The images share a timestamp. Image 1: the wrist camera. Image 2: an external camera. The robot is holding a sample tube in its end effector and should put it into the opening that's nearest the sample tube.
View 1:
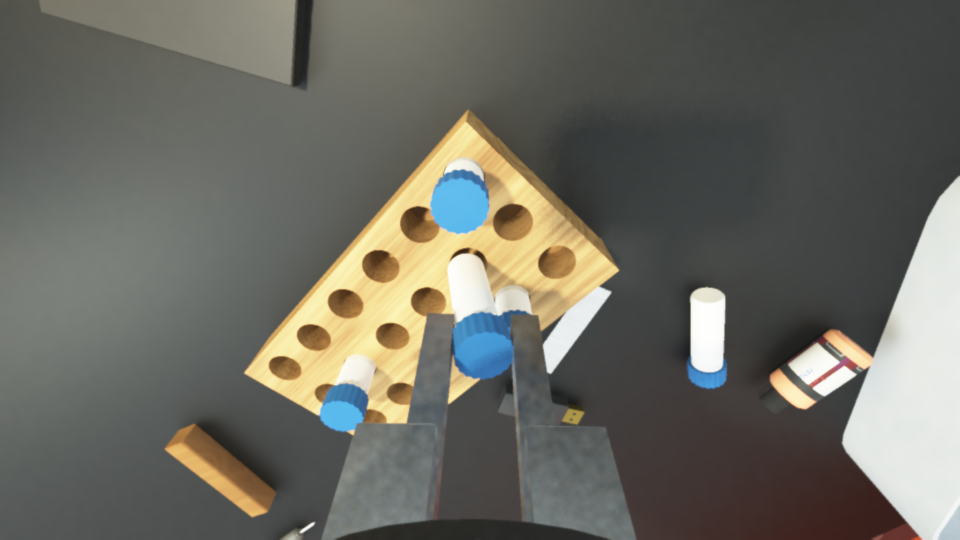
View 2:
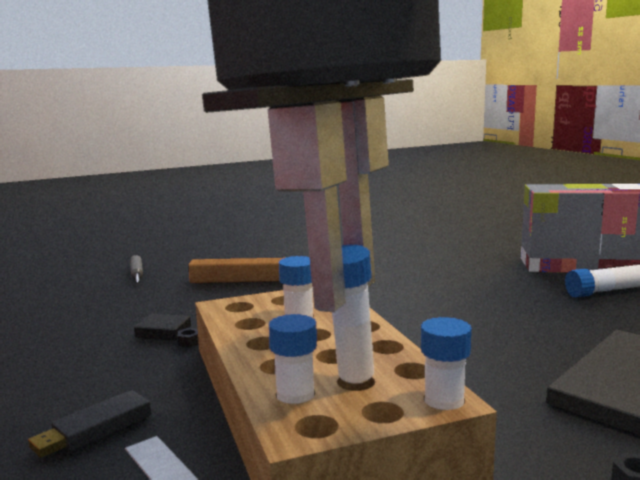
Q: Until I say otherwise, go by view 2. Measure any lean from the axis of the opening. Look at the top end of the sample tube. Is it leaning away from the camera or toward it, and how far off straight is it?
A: Toward the camera, 7 degrees
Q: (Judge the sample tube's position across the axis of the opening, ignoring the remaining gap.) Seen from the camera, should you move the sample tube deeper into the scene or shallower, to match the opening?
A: Shallower
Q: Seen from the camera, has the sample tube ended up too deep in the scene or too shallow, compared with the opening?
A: Too deep
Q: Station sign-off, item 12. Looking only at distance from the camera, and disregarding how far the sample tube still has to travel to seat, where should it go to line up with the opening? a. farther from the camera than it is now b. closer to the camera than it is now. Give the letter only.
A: b
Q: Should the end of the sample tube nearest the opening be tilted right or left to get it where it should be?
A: left
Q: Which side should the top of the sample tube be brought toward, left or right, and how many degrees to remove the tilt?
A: Right, 4°
